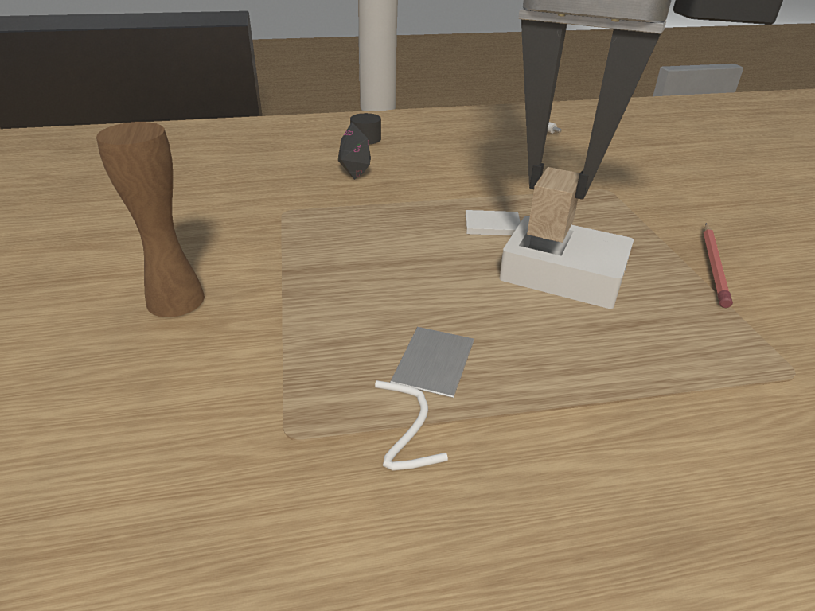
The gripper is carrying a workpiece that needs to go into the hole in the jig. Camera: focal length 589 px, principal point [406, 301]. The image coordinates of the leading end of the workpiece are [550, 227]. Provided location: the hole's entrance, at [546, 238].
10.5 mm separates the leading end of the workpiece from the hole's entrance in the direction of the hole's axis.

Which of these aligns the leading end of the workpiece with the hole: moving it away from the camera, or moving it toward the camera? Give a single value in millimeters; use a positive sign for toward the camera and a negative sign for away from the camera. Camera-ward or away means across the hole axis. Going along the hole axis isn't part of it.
-1.5
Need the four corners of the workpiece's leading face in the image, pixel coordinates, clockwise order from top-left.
[539, 214], [573, 221], [562, 242], [527, 234]
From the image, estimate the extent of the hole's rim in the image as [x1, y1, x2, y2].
[518, 221, 573, 256]
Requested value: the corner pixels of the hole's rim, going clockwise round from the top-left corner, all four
[533, 221], [573, 230], [561, 256], [518, 245]
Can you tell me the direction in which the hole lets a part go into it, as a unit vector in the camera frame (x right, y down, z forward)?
[-0.02, 0.81, 0.59]
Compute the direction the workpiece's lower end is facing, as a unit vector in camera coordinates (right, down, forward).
[-0.02, 0.81, 0.59]
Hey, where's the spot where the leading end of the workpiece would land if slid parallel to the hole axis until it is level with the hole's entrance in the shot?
[548, 239]
